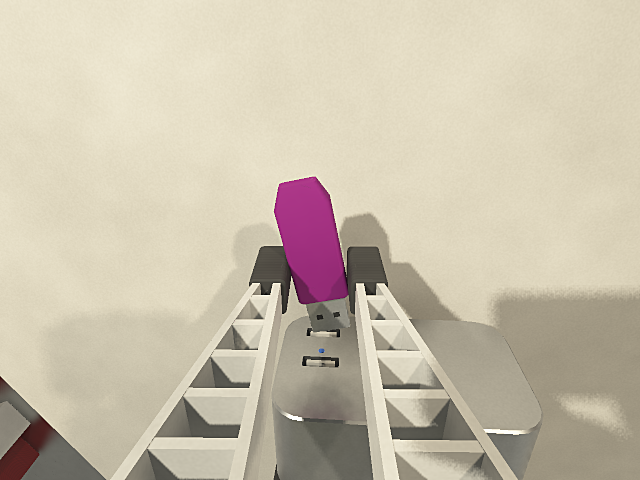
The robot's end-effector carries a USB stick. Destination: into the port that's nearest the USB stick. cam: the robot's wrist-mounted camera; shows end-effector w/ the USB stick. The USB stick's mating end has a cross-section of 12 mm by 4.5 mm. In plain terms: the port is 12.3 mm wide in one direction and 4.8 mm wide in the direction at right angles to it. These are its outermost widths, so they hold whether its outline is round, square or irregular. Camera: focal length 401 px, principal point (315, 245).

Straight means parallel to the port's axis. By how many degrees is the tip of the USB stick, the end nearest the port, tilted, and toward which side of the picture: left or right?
11° to the right
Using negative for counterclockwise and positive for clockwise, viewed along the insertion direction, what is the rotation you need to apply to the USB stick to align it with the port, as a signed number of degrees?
+4°
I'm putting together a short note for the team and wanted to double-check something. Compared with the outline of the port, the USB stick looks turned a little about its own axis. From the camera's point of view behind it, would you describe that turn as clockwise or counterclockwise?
Counterclockwise
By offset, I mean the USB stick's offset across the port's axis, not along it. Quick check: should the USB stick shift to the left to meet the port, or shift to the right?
It should shift to the left.
